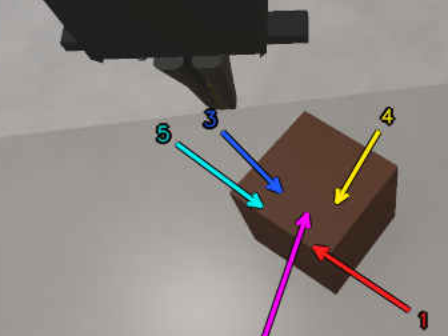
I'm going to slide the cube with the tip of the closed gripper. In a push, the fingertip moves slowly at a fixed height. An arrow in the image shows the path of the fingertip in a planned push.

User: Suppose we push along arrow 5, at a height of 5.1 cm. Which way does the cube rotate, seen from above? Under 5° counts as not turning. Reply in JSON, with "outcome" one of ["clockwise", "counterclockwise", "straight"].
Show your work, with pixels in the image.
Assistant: The push goes from (178, 144) to (260, 205).
In the image, it goes mostly right.
The center of mass is at (320, 205). Projected to the push's height, it's at (316, 187).
The push's line passes below the center of mass.
Pushing right, below the center of mass, turns it counterclockwise.
Answer: {"outcome": "counterclockwise"}
